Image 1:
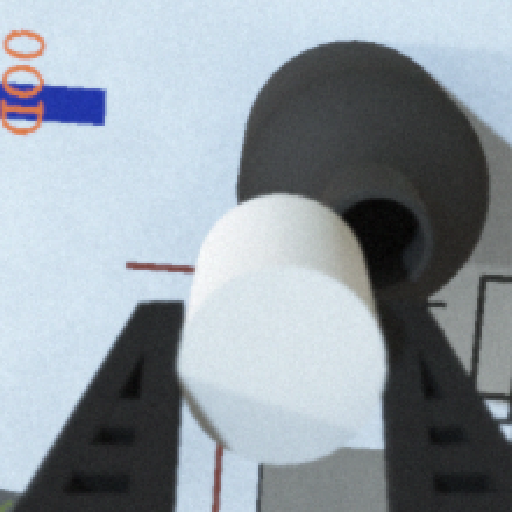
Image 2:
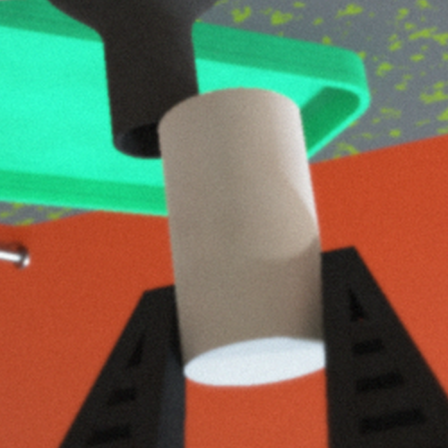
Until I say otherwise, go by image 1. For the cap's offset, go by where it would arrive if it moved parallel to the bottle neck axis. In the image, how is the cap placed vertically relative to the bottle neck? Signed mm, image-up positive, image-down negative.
-2.8 mm

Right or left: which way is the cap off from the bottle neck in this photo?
It's off to the left.

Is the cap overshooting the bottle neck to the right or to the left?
left

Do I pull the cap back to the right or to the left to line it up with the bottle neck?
right
